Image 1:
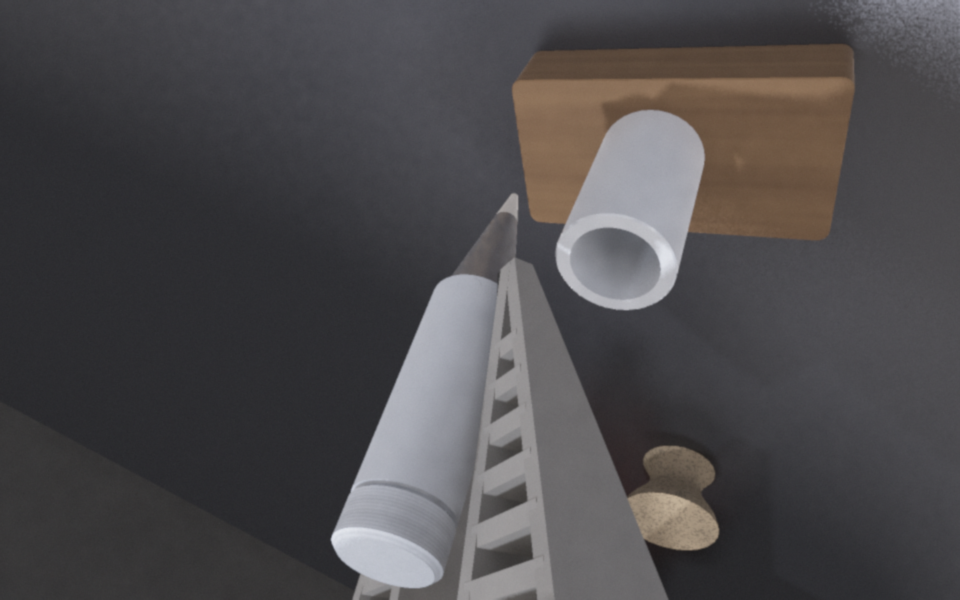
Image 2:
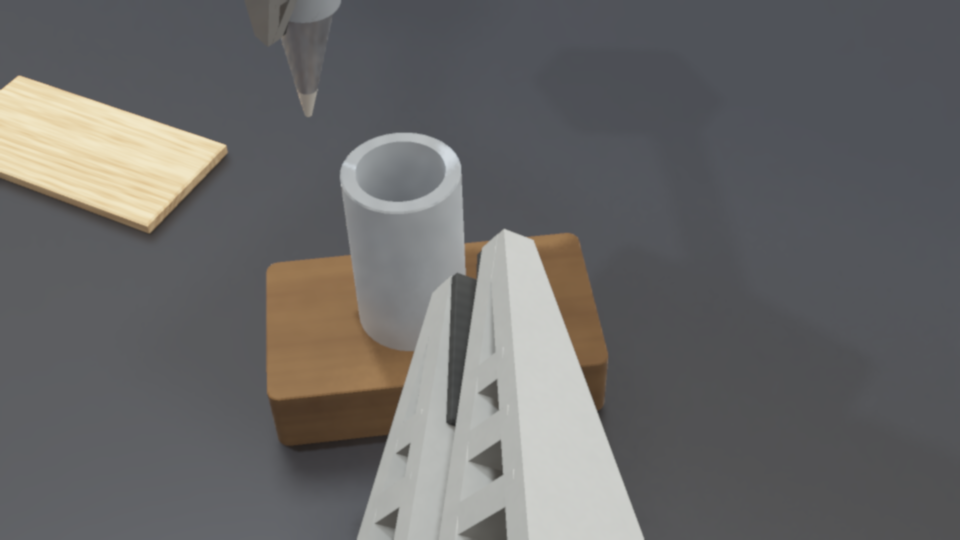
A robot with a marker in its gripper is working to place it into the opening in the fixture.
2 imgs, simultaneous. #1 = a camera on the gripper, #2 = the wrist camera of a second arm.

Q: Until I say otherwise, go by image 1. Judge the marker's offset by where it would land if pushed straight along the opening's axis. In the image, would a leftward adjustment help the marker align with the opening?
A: No
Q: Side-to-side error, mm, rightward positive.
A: -27.0 mm
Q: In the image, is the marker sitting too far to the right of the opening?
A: No
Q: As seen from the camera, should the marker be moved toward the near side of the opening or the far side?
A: far
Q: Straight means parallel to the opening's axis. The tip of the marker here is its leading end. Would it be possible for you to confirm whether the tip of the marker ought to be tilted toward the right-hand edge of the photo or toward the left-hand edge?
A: It ought to be tilted toward the right-hand edge.
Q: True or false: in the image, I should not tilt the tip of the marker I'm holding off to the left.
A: True
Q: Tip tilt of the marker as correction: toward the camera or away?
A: As correction, the tip should be tilted 1.6° away from the camera.
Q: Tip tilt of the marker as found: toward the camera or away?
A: As found, the tip is tilted 1.6° toward the camera.
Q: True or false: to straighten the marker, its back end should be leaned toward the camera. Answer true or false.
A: true
